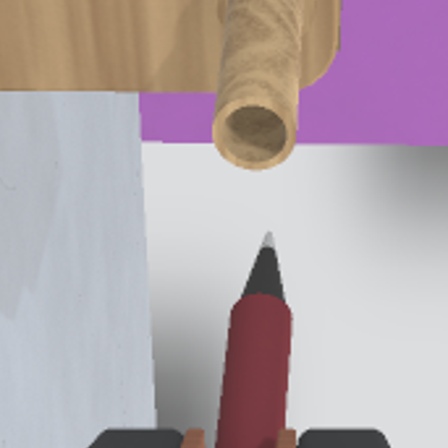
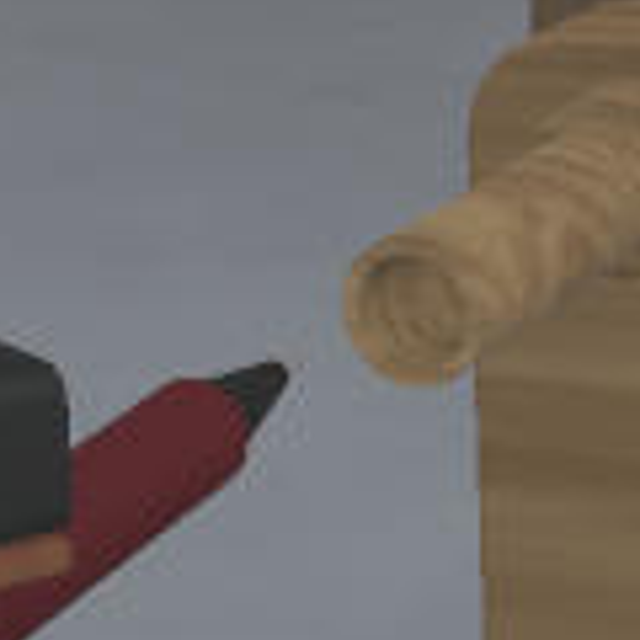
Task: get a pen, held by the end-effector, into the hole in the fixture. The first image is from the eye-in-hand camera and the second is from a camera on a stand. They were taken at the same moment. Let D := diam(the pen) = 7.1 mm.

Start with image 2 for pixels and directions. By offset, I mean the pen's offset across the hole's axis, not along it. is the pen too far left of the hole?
no
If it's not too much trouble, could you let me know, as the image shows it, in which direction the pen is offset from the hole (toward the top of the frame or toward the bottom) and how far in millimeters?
Toward the top of the frame, 2.7 mm
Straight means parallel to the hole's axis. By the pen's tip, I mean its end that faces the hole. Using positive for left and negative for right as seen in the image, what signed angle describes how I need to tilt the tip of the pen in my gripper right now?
-2°
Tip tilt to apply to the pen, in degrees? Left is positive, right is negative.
-2°
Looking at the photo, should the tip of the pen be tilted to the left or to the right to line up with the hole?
To the right.
